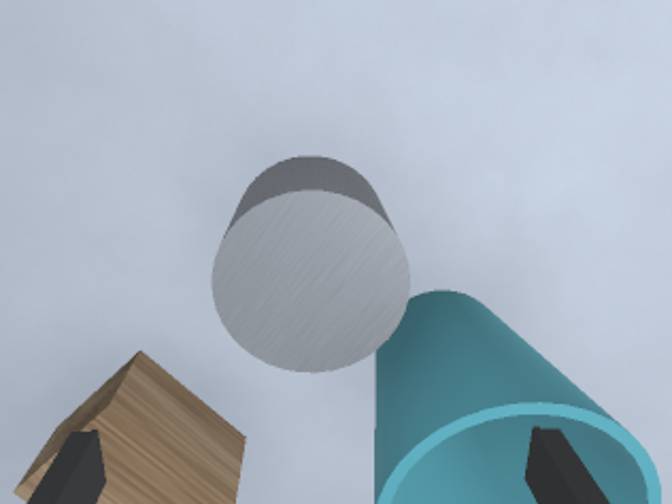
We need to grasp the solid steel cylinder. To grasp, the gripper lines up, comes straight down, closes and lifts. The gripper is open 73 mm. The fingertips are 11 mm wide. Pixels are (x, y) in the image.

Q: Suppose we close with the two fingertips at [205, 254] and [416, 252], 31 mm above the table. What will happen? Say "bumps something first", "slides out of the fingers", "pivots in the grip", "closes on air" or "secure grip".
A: secure grip
